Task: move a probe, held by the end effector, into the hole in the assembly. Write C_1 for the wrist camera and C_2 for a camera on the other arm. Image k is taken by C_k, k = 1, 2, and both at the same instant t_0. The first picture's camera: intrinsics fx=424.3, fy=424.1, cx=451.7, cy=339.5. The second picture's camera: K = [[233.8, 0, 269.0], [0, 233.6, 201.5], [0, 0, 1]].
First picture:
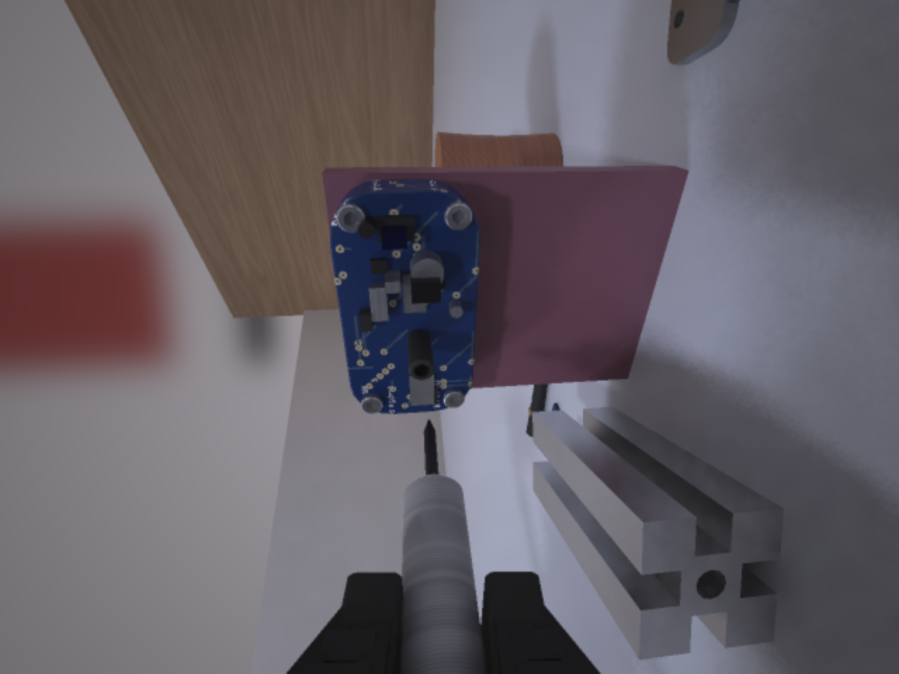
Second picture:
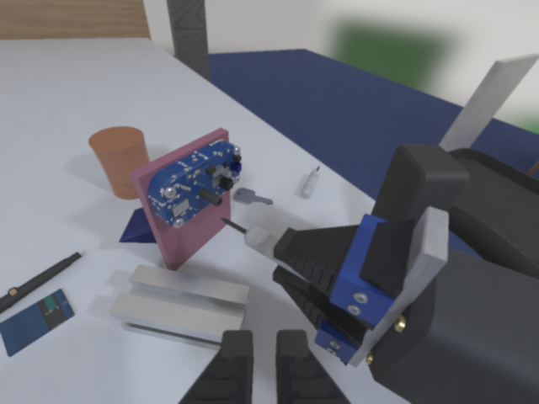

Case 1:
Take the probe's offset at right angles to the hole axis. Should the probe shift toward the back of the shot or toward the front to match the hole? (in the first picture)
Toward the front
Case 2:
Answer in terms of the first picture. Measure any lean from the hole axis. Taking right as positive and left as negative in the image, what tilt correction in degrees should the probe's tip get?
-2°
